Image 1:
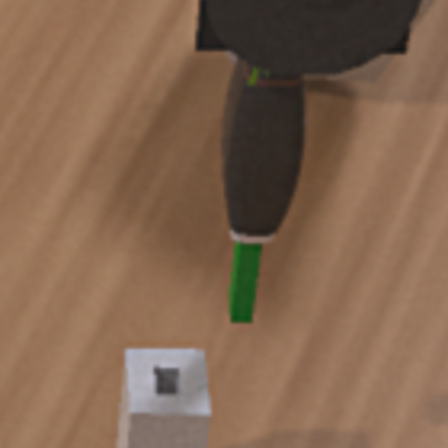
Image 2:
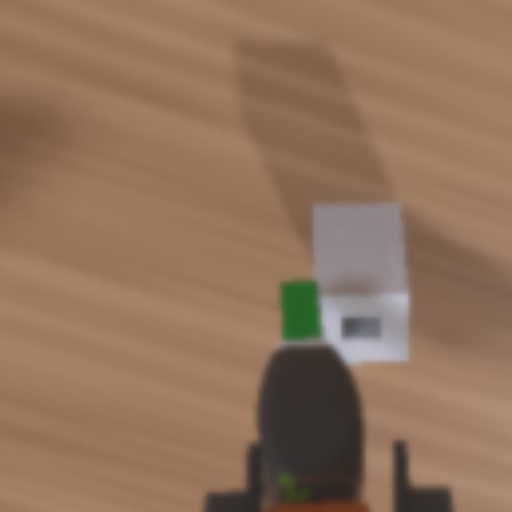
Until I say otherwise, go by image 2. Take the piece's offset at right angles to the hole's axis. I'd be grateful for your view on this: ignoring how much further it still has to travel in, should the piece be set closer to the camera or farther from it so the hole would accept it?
farther
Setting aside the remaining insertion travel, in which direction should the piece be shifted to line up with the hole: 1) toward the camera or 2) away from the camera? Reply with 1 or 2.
2
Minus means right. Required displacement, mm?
-5.8 mm
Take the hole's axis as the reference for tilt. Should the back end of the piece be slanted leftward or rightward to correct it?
It should be slanted leftward.
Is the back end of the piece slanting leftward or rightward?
It slants rightward.
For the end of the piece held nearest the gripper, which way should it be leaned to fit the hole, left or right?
left
